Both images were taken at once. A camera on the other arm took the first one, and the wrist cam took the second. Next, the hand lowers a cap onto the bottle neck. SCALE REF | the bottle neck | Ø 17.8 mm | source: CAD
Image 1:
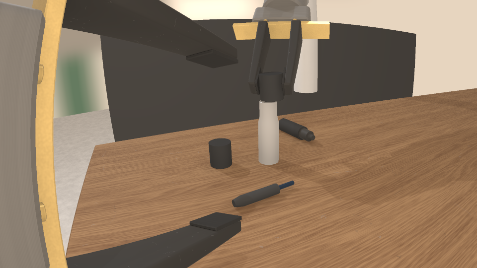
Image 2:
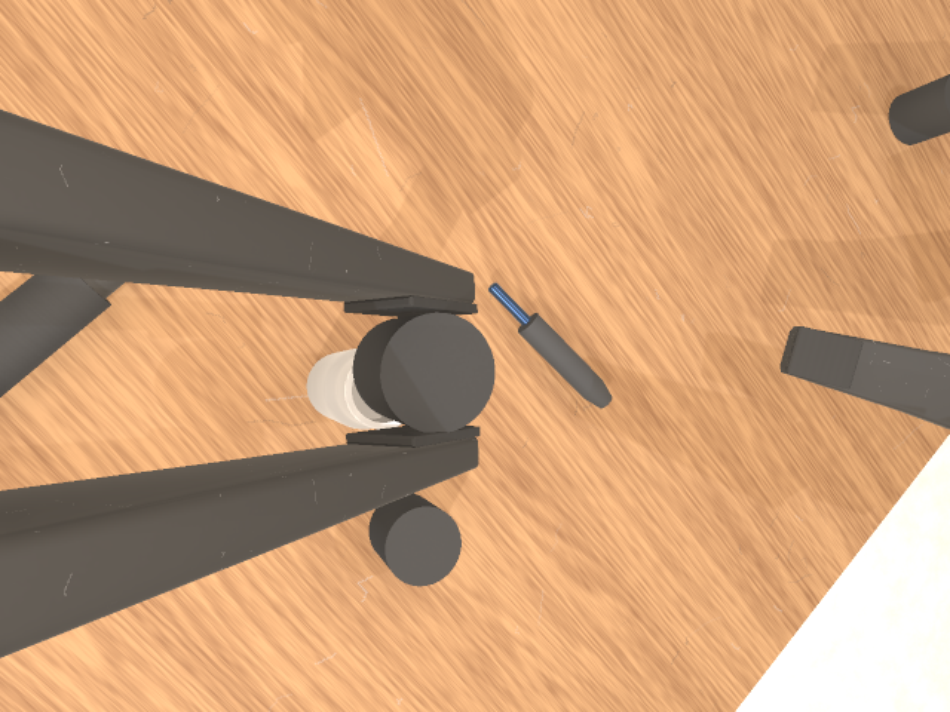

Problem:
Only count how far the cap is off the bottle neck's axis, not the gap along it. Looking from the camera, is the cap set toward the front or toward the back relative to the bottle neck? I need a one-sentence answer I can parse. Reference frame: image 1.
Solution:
It is set toward the front.
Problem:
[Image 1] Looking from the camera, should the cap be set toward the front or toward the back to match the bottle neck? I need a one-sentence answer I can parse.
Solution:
It should be set toward the back.
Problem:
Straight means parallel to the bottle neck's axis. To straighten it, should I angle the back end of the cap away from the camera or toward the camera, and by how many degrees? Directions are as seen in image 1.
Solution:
Away from the camera, 1.6 degrees
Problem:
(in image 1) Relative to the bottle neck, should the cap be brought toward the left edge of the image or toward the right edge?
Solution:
It should be brought toward the left edge.
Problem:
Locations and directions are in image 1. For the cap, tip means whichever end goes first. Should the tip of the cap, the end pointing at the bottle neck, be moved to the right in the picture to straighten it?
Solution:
No
